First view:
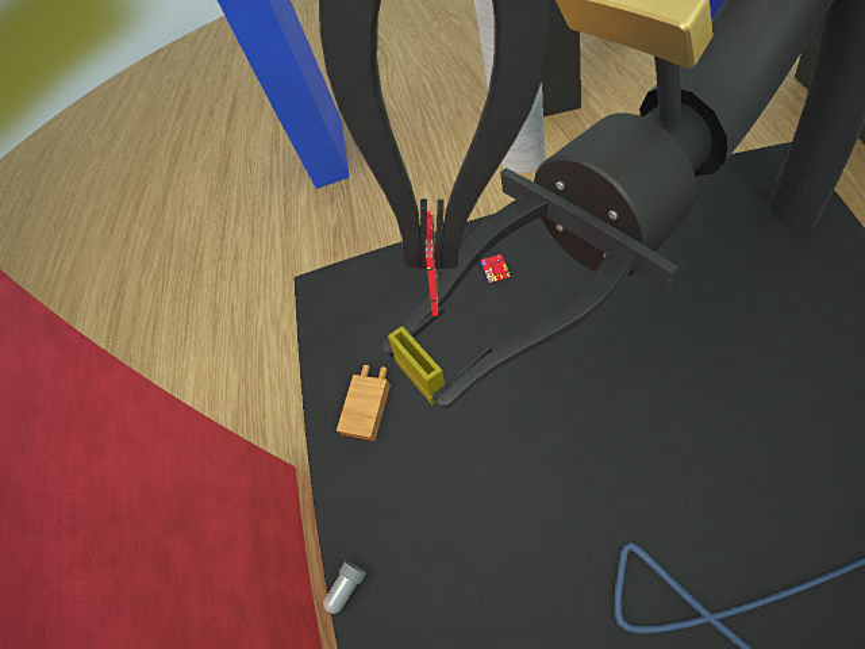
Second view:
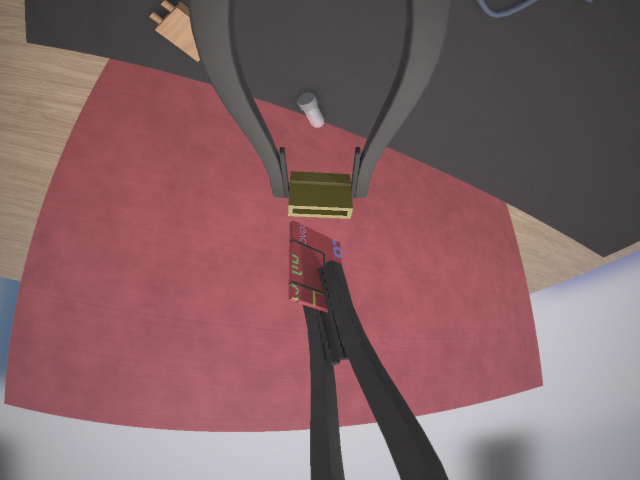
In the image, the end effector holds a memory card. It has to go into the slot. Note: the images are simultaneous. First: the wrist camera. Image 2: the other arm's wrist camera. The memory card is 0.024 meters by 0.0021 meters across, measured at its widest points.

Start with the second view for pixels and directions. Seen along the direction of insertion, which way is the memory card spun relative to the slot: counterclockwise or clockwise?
It's spun clockwise.
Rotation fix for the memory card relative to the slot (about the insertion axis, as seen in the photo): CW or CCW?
CCW
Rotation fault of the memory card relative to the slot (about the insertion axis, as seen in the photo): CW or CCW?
CW
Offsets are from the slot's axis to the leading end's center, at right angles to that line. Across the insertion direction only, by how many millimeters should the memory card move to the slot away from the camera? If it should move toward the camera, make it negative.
+17 mm
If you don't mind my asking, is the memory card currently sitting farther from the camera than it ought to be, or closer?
closer
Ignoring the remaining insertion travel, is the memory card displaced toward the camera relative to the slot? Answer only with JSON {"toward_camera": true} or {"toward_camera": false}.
{"toward_camera": true}
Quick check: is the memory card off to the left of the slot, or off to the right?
It's off to the left.
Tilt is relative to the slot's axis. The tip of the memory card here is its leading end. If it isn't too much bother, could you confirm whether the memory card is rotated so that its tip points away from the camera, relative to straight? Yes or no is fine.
Yes
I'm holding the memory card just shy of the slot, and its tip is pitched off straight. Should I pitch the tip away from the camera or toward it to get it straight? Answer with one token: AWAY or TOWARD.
TOWARD
